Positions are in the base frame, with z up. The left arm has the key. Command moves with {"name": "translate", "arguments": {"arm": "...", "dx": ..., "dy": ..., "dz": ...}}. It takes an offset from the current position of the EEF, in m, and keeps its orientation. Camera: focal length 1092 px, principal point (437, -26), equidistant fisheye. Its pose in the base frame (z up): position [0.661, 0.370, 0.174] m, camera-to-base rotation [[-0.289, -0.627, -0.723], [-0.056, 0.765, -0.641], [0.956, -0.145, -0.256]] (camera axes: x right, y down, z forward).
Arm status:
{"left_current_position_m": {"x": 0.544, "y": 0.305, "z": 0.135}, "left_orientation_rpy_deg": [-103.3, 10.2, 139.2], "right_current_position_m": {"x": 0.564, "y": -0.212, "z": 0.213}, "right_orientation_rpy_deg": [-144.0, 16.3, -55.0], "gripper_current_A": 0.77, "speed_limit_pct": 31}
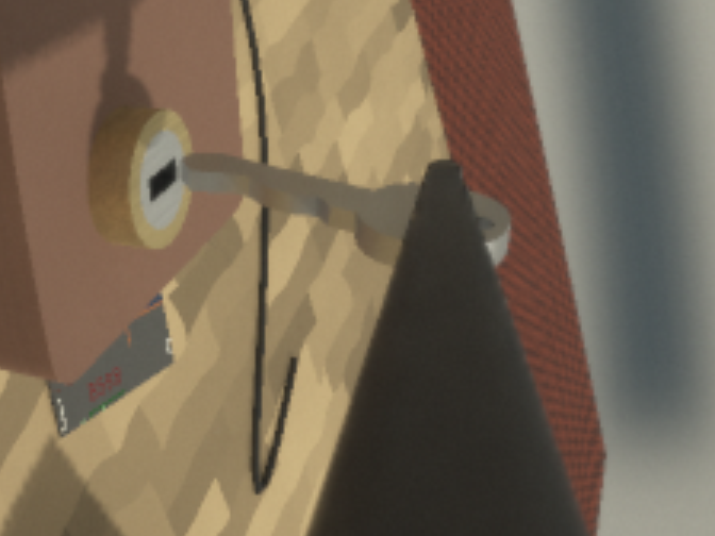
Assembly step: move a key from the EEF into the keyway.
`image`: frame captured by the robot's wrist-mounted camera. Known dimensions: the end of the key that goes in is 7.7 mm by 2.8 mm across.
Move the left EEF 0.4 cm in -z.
{"name": "translate", "arguments": {"arm": "left", "dx": 0.000, "dy": 0.000, "dz": -0.004}}

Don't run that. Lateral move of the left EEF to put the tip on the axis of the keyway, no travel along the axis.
{"name": "translate", "arguments": {"arm": "left", "dx": -0.005, "dy": 0.000, "dz": -0.001}}
